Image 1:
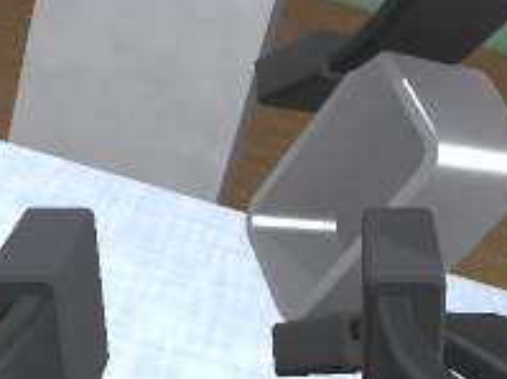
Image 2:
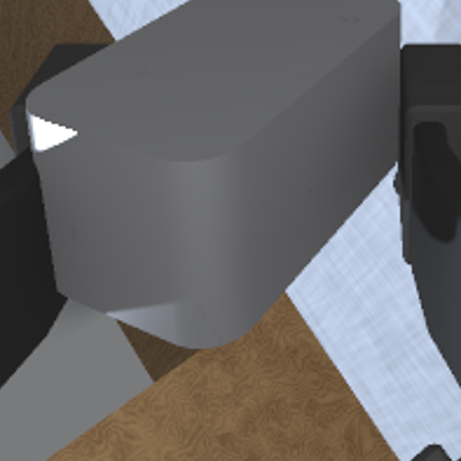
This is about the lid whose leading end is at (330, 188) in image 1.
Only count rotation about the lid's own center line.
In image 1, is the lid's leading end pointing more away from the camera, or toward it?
Toward
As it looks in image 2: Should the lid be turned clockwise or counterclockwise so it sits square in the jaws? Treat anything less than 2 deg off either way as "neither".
Counterclockwise
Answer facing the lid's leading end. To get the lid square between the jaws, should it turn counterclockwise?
No
